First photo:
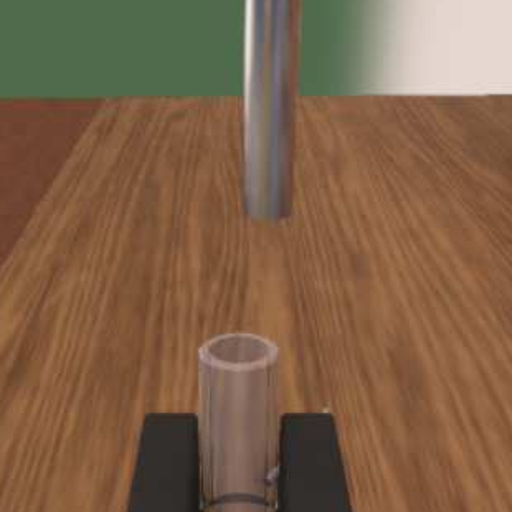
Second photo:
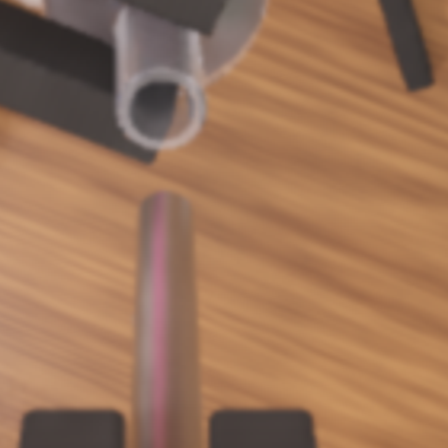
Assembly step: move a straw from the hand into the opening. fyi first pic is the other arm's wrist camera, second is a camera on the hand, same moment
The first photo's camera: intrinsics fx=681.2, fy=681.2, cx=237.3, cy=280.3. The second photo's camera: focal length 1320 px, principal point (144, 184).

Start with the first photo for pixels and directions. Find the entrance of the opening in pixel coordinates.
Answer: (239, 349)
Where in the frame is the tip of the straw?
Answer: (267, 212)
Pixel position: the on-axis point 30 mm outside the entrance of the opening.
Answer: (239, 161)
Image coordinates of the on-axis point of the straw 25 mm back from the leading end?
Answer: (272, 36)
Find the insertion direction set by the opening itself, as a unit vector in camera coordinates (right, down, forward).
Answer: [0.00, 0.94, 0.35]
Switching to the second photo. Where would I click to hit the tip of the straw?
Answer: (165, 215)
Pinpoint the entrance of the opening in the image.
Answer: (161, 111)
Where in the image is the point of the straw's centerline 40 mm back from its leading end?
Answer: (166, 410)
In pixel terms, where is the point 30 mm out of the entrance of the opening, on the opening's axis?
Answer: (168, 216)
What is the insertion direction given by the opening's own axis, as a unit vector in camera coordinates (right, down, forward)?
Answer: [-0.01, -0.48, 0.88]
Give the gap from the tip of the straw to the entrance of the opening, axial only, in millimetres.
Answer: 22.0 mm
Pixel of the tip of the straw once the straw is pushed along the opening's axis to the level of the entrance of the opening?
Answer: (160, 139)
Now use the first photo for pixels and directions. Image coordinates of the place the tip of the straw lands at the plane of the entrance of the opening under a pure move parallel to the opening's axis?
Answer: (265, 344)
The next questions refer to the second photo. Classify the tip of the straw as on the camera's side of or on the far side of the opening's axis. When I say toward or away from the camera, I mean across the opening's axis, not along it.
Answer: Far side
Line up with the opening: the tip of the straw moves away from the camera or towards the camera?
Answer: Towards
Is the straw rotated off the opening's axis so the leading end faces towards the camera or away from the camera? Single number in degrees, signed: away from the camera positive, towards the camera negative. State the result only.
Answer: 0
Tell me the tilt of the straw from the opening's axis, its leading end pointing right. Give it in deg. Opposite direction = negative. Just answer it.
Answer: +1
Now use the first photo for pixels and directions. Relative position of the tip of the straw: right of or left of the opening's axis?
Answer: Right
